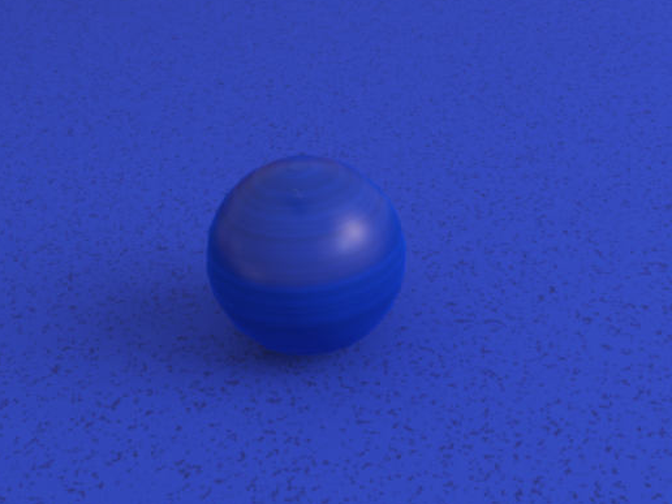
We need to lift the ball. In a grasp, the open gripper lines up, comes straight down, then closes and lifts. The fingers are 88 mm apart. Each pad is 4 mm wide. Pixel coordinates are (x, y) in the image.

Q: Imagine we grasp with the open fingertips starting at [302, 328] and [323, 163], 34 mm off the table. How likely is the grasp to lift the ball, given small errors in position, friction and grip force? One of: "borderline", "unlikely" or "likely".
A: likely
